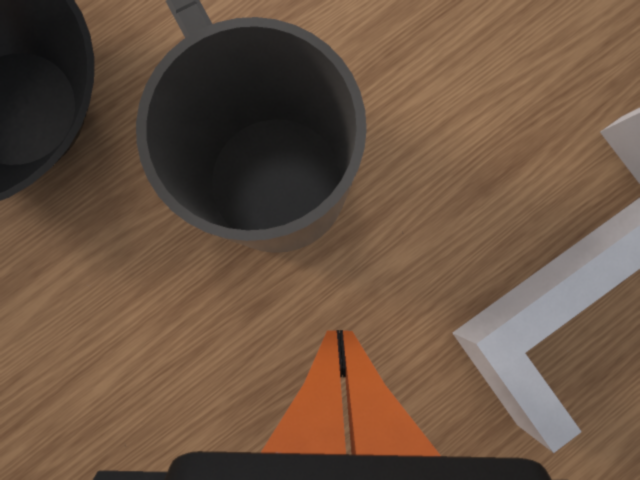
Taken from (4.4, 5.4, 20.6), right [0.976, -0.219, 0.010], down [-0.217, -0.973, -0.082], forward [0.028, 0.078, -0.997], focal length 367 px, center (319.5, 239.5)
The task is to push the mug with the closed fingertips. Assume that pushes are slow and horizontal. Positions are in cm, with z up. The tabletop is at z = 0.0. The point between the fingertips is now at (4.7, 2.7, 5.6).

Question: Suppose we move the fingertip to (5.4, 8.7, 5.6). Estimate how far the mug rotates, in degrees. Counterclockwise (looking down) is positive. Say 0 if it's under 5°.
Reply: 11

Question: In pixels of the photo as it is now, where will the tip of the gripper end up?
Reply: (323, 186)

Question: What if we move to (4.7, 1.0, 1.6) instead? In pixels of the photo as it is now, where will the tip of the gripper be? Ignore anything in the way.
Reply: (341, 352)

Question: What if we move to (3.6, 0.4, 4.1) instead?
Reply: (322, 384)

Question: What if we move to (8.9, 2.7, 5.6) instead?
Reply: (438, 311)

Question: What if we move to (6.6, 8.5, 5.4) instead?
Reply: (351, 185)

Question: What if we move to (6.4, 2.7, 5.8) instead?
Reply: (379, 325)

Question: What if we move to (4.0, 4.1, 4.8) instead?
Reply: (315, 301)
